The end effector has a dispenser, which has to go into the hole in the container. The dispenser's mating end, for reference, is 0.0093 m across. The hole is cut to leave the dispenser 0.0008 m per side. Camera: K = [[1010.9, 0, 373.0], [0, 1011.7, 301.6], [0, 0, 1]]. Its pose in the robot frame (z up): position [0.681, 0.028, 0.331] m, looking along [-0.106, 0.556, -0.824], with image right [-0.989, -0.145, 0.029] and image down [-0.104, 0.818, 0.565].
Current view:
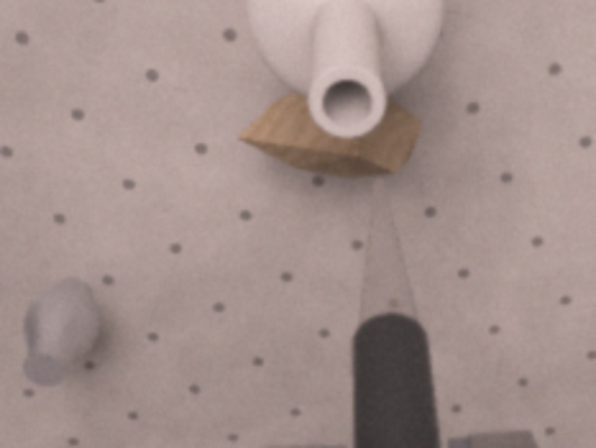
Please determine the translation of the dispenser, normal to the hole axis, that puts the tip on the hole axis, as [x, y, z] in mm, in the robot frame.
[4.8, 4.5, 0.0]
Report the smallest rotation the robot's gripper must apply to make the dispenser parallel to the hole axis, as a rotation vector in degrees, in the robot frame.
[0, 0, 0]
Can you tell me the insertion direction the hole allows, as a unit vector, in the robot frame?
[0.00, 0.00, -1.00]
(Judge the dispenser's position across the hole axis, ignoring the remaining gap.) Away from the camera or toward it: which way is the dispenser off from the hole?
toward
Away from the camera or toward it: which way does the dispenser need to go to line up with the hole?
away
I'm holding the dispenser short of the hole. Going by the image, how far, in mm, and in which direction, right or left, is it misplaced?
6 mm, right
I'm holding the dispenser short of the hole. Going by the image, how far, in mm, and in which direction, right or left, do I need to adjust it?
6 mm, left
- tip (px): (379, 182)
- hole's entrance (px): (347, 103)
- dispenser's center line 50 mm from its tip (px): (391, 354)
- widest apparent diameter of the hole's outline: 50 px
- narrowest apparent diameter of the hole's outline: 47 px
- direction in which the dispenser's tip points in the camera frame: [-0.03, -0.56, 0.83]
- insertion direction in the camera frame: [-0.03, -0.57, 0.82]
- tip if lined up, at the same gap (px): (349, 202)
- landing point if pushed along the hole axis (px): (372, 86)
